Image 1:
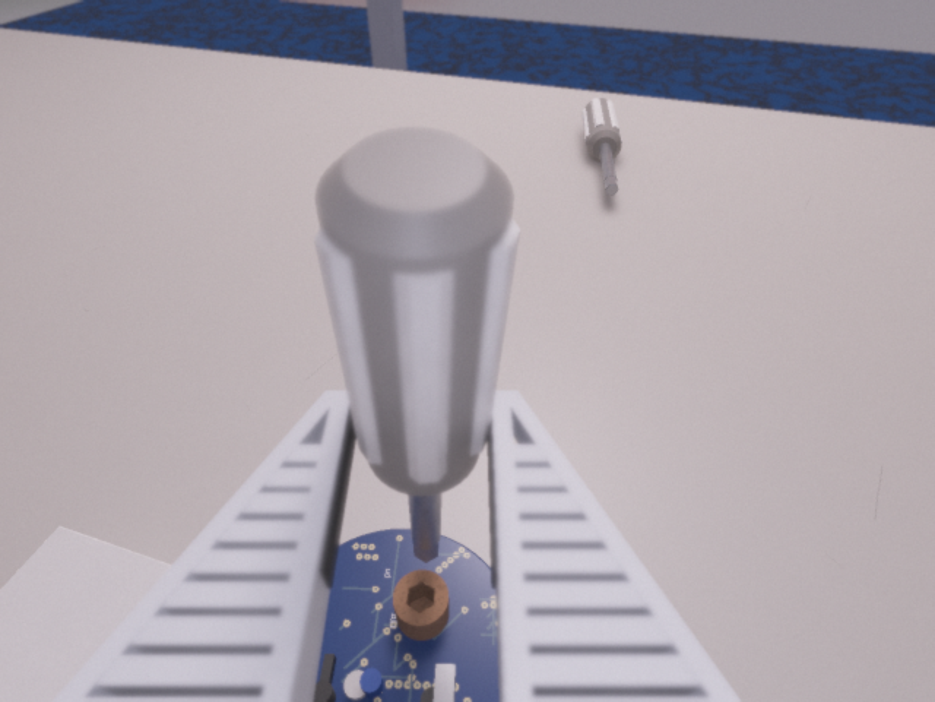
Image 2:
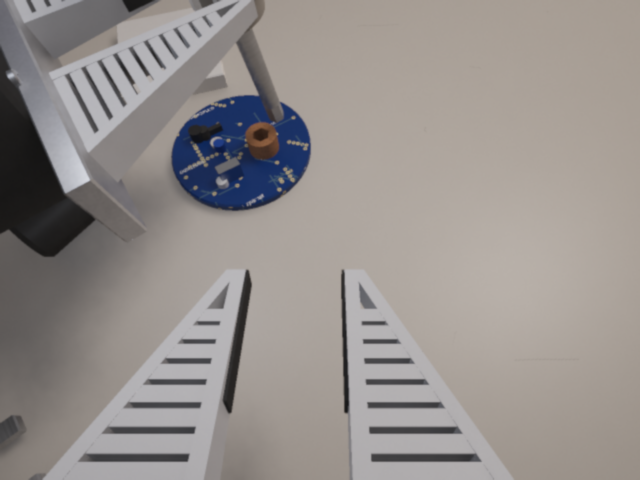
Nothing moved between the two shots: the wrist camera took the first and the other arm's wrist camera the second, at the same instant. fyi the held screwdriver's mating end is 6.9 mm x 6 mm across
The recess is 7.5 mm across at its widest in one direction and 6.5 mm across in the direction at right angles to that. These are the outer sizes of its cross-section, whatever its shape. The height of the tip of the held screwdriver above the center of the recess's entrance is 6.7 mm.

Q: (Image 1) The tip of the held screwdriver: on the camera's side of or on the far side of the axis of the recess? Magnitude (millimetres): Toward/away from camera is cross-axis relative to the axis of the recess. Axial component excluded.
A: Far side, 8.4 mm
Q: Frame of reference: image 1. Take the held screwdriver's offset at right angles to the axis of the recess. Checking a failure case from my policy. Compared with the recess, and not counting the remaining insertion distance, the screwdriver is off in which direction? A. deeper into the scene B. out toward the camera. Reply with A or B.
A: A
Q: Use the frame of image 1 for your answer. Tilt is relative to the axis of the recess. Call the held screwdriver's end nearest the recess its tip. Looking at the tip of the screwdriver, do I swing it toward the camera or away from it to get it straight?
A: Toward
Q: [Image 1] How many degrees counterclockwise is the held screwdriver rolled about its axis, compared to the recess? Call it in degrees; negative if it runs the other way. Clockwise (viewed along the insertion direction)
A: 2
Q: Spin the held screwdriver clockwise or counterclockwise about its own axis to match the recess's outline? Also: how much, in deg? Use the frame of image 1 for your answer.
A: Clockwise, 2°
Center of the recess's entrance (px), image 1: (420, 596)
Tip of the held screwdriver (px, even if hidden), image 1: (426, 549)
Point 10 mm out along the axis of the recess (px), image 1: (418, 578)
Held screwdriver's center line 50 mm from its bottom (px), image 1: (423, 453)
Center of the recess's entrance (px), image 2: (260, 134)
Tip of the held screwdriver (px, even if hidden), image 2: (277, 116)
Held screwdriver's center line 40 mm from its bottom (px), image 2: (248, 46)
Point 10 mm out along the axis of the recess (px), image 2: (256, 118)
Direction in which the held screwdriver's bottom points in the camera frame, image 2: [0.13, 0.32, 0.94]
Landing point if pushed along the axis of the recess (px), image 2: (279, 127)
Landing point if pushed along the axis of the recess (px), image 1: (427, 562)
